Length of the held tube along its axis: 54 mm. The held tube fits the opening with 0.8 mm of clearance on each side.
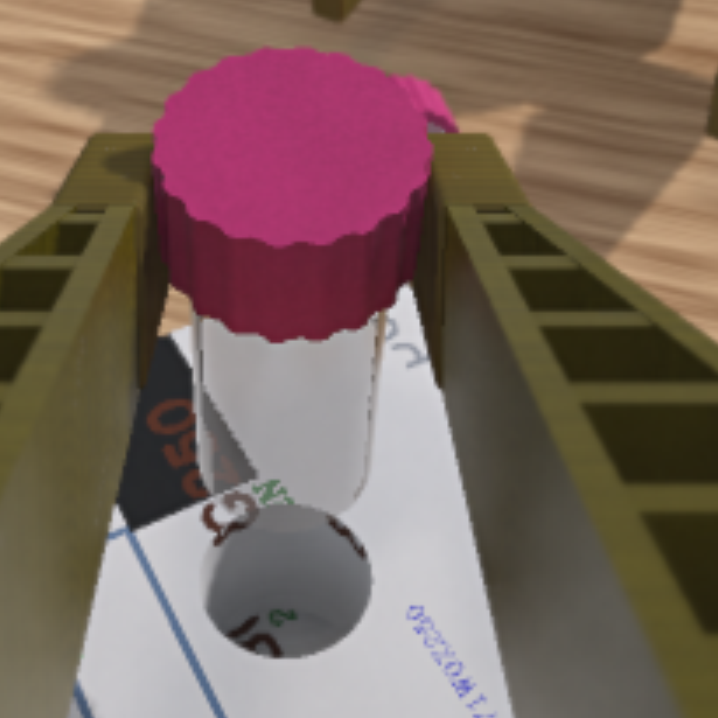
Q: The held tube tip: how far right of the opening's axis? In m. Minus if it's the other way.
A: 0.0000
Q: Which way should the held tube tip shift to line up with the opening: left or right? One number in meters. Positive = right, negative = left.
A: 0.0000
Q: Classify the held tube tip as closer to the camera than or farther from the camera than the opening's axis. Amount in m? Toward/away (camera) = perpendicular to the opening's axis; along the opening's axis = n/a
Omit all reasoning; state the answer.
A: 0.0001 m farther
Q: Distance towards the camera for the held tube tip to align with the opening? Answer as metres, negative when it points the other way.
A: +0.0001
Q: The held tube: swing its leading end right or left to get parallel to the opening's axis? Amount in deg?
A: 1° right
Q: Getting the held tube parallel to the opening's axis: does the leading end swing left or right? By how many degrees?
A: 1° right
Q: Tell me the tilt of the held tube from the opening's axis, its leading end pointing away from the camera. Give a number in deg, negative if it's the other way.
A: +9
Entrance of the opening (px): [285, 576]
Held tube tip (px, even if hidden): [285, 453]
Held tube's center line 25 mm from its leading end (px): [288, 327]
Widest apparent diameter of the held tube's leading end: 156 px
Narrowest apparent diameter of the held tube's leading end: 141 px
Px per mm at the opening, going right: 7.6
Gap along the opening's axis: 0.0236 m
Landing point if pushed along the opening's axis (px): [285, 575]
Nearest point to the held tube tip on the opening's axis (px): [285, 454]
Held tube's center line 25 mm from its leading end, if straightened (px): [284, 301]
